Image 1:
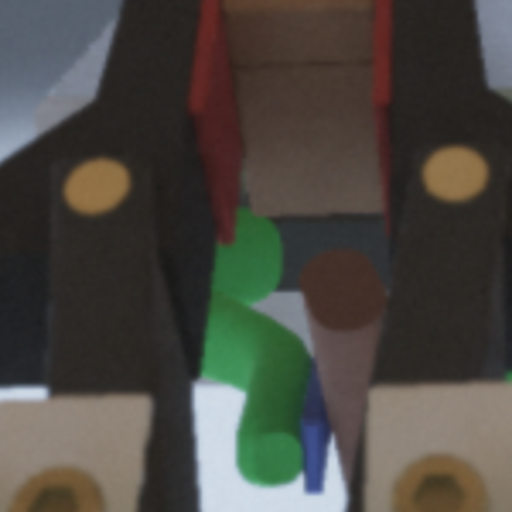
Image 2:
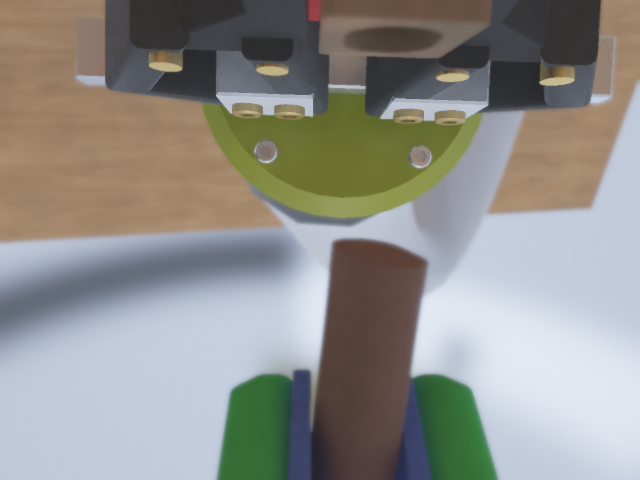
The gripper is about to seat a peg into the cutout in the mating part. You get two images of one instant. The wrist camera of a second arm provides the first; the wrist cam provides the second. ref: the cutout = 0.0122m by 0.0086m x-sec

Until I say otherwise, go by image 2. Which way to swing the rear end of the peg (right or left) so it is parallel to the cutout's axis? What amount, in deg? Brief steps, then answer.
Tip at (378, 251)
20 mm back along its center line: (354, 429)
If it were straight, that would be at (367, 433)
The difference has a component of 12.9 px left
At about 9.34 px/mm, that's 12.9 / 9.34 = 1.4 mm
Its rear end leans asin(1.4 / 20) = 4° that way, so its tip points right
=> Right, 4°

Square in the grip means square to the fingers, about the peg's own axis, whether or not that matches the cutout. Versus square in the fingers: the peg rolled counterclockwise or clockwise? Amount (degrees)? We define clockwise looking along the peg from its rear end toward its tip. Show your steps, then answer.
Across its tip, its midline runs from (342, 252) to (411, 251)
Square in the fingers, that would run from (339, 248) to (416, 255)
So it's rolled about 22° clockwise
=> Clockwise, 22°

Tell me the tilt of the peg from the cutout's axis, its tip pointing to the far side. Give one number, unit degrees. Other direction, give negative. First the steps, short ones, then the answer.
Tip at (378, 251)
20 mm back along its center line: (354, 429)
If it were straight, that would be at (367, 433)
The difference has a component of 1.8 px to the far side
At about 5.34 px/mm, that's 1.8 / 5.34 = 0.3 mm
Its rear end leans asin(0.3 / 20) = 1° that way, so its tip points to the near side
=> -1

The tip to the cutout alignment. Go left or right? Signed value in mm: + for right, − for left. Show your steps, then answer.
Tip at (378, 251), cutout at (390, 41)
Gap along the axis ≈ 19.7 mm
Pushed straight in, it lands at (390, 40)
Its miss has a component of 0.3 px left
Scale that way ≈ 11.04 px/mm
Offset = 0.3 / 11.04 = 0.0 mm
=> 0.0

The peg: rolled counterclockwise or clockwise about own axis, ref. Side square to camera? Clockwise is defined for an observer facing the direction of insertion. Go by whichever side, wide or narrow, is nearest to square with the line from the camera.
Clockwise

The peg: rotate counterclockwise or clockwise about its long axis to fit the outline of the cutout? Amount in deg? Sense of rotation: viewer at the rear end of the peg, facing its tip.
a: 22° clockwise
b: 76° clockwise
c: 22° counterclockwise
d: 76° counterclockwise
c
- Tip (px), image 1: (342, 289)
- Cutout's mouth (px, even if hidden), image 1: (325, 148)
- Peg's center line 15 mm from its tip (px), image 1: (362, 387)
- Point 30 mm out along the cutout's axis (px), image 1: (349, 358)
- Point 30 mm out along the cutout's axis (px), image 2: (372, 347)
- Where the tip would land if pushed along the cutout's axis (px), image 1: (326, 146)
